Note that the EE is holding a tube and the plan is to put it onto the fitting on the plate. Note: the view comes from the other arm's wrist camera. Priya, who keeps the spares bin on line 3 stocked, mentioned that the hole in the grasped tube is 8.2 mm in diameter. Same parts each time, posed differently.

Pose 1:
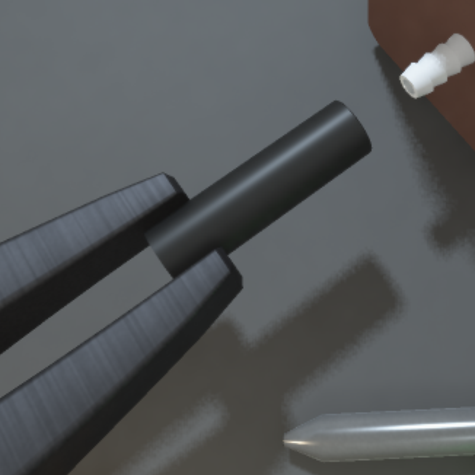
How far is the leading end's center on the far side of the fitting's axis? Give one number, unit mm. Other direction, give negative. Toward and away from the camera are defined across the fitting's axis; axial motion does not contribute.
0.0
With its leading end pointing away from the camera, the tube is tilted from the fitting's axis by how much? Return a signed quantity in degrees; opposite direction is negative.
0
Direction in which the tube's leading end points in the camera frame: [0.80, -0.55, 0.25]

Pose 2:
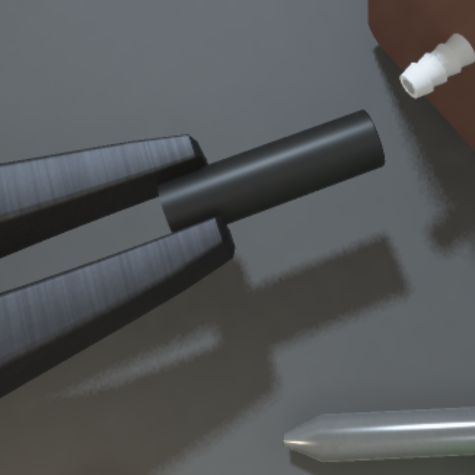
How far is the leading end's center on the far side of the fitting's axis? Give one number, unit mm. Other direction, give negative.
6.0
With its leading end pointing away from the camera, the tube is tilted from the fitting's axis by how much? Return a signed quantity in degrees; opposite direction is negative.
-4
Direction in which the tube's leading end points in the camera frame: [0.93, -0.33, 0.15]

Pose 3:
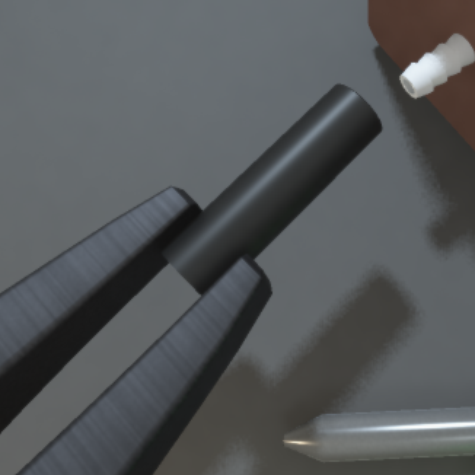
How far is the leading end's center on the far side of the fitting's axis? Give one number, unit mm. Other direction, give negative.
-6.7
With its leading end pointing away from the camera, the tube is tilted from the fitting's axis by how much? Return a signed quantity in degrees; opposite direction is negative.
3
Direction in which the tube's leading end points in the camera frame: [0.69, -0.66, 0.29]

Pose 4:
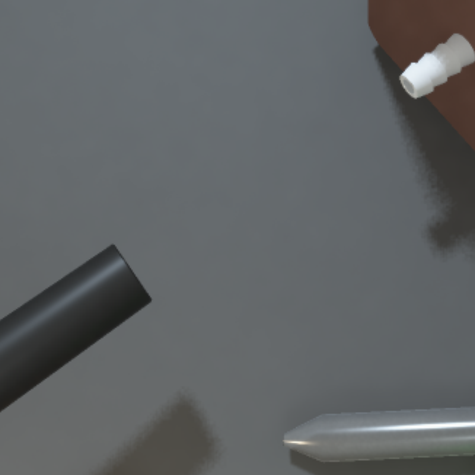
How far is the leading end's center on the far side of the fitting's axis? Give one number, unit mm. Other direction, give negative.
-0.8
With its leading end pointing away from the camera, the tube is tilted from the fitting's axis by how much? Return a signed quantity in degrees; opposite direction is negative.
7
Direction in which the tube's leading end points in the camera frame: [0.77, -0.53, 0.37]

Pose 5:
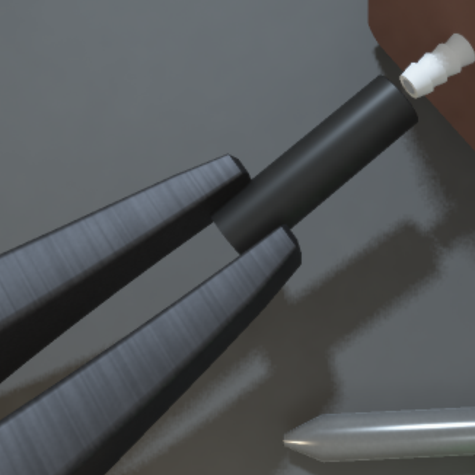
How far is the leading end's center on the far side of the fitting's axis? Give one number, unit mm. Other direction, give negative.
1.9
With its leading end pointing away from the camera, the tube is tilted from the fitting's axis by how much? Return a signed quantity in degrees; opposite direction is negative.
-6
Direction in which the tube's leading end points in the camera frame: [0.77, -0.63, 0.14]
